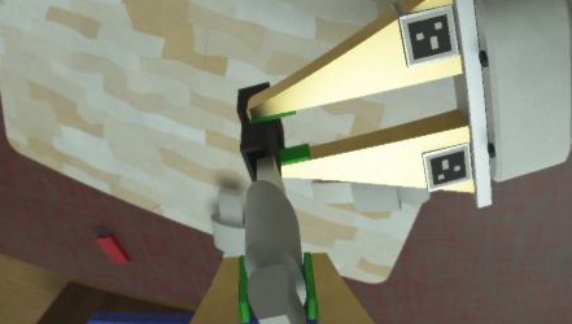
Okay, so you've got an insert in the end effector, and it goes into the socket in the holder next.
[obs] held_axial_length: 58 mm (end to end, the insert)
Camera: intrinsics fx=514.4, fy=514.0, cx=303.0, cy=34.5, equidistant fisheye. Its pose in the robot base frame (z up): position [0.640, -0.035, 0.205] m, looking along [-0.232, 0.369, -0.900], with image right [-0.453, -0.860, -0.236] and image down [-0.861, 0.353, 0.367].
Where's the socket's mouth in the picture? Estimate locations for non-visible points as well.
(261, 169)
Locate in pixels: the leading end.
(271, 173)
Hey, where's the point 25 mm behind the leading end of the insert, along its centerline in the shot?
(273, 229)
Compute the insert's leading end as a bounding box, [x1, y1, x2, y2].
[257, 155, 284, 191]
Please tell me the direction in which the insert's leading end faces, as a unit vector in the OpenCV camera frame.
[-0.08, -0.36, 0.93]
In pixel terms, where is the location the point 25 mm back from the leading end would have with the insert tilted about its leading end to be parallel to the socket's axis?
(273, 229)
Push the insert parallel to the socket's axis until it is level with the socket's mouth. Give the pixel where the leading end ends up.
(271, 168)
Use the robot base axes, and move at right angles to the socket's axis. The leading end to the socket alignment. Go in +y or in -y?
+y
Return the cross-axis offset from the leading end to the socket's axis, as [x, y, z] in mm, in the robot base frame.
[1.1, 2.5, 0.9]
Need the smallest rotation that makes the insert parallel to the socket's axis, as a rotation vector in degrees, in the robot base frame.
[0, 0, 0]
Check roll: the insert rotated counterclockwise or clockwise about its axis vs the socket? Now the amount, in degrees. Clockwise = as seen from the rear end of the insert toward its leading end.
0.6° counterclockwise
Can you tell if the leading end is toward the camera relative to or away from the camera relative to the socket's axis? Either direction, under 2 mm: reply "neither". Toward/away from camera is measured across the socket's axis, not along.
neither
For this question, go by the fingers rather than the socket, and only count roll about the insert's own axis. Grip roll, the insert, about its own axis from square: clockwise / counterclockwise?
Counterclockwise
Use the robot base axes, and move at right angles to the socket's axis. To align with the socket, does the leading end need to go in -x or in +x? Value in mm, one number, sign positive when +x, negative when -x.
1.1
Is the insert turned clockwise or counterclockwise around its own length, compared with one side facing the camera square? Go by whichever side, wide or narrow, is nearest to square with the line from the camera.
Counterclockwise
